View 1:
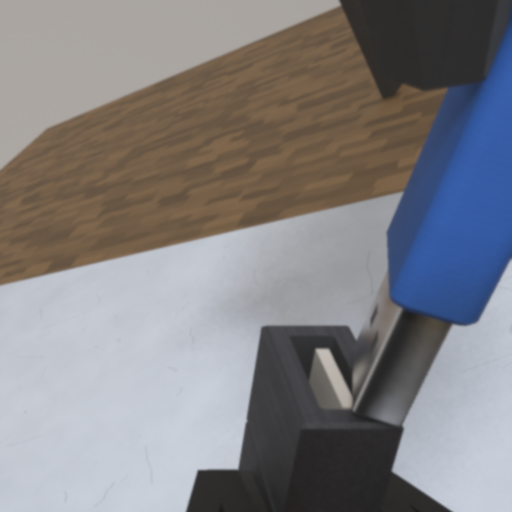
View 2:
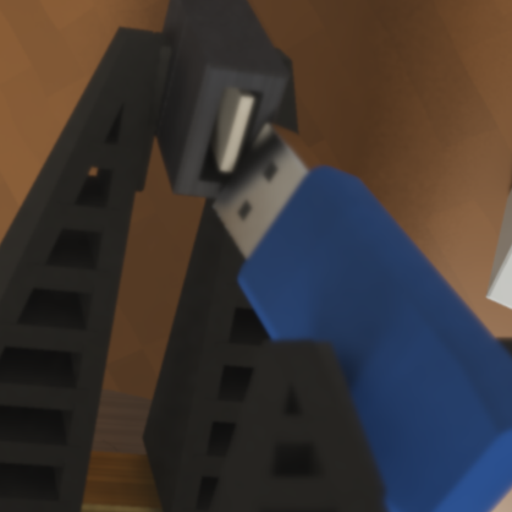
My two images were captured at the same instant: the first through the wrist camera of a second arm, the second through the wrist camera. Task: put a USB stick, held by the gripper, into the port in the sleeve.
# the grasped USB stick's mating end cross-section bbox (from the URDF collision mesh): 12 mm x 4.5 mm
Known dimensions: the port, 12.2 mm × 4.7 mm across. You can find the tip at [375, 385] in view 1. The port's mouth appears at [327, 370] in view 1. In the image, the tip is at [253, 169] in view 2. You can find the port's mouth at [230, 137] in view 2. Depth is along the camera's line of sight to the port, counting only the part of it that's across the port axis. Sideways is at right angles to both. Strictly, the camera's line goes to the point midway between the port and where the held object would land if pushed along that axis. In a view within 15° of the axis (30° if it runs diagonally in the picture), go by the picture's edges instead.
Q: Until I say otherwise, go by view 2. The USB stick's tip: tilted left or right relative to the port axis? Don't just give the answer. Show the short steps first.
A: Tip at [253, 169]
30 mm back along its center line: [378, 343]
If it were straight, that would be at [328, 340]
The difference has a component of 45.0 px right
At about 11.13 px/mm, that's 45.0 / 11.13 = 4.0 mm
Its back end leans asin(4.0 / 30) = 8° that way, so its tip points left
=> left
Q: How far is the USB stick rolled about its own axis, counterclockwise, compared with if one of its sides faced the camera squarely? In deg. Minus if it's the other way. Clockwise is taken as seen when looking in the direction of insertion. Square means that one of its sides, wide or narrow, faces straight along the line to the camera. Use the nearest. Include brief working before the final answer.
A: Across its tip, its midline runs from [226, 210] to [282, 126]
Square to the camera, that would run from [210, 199] to [297, 139]
So it's rolled about 27° counterclockwise
=> 27
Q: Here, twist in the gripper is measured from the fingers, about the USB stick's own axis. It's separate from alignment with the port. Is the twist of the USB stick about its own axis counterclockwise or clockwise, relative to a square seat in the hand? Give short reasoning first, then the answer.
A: Across its tip, its midline runs from [226, 210] to [282, 126]
Square in the fingers, that would run from [250, 212] to [257, 124]
So it's rolled about 30° clockwise
=> clockwise
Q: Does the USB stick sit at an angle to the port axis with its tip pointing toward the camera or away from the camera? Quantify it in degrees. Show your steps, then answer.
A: If it were straight, the USB stick would be seen about 34° from end-on
It's seen about 40° from end-on
Its back end leans 40 - 34 = 6° away from the camera, so its tip points toward the camera
=> toward, 6°
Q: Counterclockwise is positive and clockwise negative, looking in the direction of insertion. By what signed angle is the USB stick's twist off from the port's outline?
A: -18°
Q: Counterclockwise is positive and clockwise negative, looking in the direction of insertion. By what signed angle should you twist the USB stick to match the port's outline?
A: +18°
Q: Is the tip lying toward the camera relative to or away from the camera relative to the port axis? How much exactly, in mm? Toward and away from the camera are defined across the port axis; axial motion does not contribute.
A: away, 4.8 mm
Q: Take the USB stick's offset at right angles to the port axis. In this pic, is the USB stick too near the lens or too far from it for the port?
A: Too far
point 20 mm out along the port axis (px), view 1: [368, 182]
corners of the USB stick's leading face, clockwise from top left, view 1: [353, 346], [398, 360], [401, 429], [351, 413]
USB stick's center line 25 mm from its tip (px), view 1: [491, 138]
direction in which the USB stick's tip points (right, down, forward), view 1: [-0.17, 0.83, 0.54]
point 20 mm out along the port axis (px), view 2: [273, 238]
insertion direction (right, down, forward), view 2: [-0.09, -0.50, 0.86]
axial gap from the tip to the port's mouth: 0.7 mm
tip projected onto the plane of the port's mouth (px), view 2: [252, 166]
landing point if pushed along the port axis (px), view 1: [374, 391]
